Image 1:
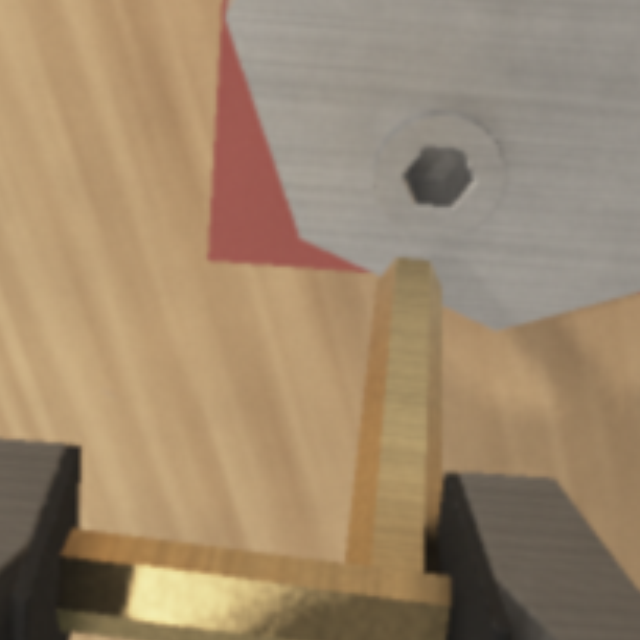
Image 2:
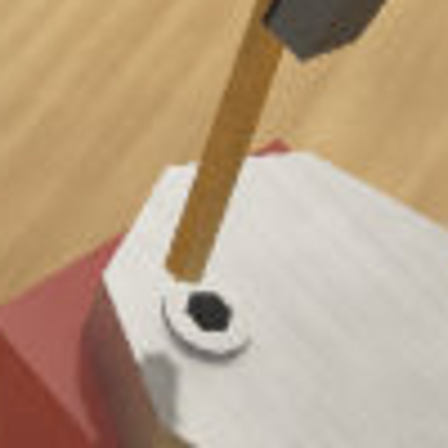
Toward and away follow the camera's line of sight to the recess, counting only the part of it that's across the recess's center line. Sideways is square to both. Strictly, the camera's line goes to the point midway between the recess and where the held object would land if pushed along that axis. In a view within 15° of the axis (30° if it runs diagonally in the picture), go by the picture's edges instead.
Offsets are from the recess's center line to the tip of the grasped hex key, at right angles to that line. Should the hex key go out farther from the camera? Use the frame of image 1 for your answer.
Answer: No
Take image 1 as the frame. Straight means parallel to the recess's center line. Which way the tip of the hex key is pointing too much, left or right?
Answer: It points too much to the right.
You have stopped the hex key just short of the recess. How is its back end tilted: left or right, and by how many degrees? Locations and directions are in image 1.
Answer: Left, 4°
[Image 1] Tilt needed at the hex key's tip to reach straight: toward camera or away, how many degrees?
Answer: Toward, 7°
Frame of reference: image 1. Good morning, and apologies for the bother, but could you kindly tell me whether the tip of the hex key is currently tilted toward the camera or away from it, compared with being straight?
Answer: Away
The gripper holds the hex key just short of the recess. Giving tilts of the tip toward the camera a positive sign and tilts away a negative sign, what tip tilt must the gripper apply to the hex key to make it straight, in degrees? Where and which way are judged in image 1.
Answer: +7°
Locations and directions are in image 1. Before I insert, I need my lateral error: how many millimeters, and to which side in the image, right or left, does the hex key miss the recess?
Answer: 6.0 mm, left
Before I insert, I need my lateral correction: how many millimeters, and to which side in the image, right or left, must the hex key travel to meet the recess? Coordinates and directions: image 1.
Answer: 6.0 mm, right
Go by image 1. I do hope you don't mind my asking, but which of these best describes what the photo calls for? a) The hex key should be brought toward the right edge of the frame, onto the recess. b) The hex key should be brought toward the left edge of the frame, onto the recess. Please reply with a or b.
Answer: a
